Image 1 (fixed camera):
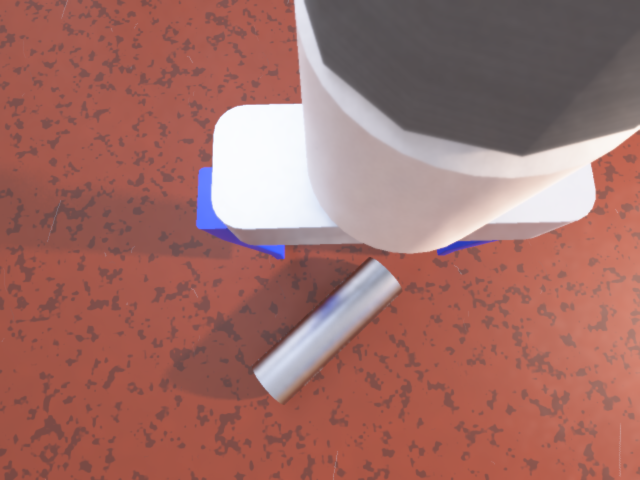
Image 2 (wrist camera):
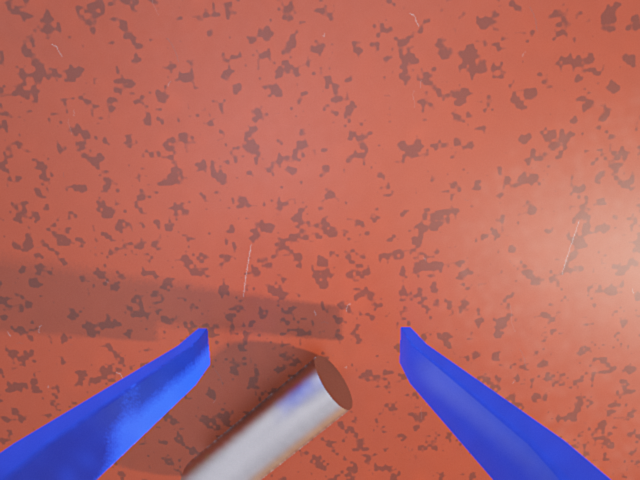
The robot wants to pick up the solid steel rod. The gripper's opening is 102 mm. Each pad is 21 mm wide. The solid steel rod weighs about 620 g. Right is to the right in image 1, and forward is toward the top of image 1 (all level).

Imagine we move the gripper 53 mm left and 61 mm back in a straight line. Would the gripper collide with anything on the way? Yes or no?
Yes
